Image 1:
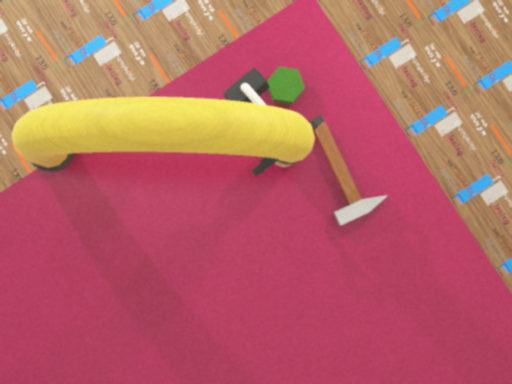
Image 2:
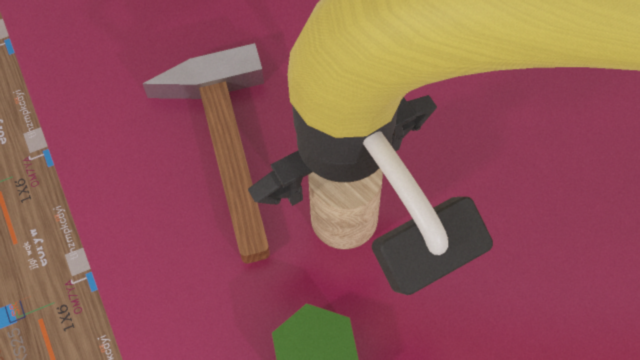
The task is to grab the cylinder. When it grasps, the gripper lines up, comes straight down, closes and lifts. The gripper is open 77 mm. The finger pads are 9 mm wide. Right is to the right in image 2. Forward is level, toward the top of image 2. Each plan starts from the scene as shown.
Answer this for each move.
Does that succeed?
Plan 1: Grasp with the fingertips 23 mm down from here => Yes
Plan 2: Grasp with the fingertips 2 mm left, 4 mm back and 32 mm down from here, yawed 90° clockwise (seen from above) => Yes
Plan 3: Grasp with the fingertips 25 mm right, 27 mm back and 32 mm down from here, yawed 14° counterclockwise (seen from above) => No
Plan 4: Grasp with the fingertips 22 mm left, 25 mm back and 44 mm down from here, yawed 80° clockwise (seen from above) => No
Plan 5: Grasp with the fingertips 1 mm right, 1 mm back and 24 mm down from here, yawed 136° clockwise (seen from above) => Yes
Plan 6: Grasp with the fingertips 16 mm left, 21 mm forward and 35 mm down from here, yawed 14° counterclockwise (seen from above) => No
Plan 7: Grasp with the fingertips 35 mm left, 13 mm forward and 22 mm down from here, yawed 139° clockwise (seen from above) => No
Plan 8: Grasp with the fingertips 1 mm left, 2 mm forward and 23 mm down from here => Yes
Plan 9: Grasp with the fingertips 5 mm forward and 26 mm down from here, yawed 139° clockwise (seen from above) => Yes
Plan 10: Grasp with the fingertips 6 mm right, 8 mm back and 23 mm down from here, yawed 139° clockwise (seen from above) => Yes
